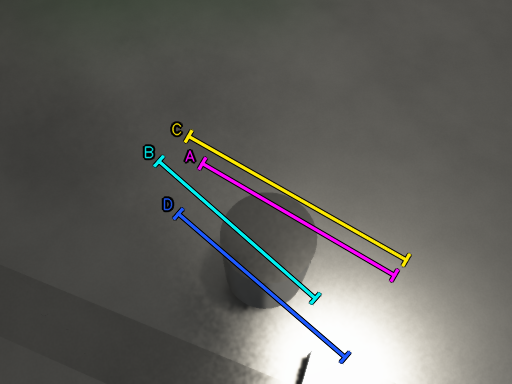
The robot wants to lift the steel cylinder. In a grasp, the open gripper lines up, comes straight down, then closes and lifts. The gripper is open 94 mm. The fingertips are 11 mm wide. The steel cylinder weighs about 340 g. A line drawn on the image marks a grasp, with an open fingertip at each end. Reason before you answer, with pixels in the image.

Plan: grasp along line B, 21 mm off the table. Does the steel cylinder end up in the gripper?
Open fingertips: (158, 161) and (315, 298)
Way in: clear.
The fingers overlap it by 20 mm from their tips.
Width at the pads: 35 mm
Once gripped, the pads press on it head-on.
Weight: about 340 g
Center of mass: (266, 253), 1 mm horizontally from the middle of where it's gripped
The pads can hold that.
Answer: Yes
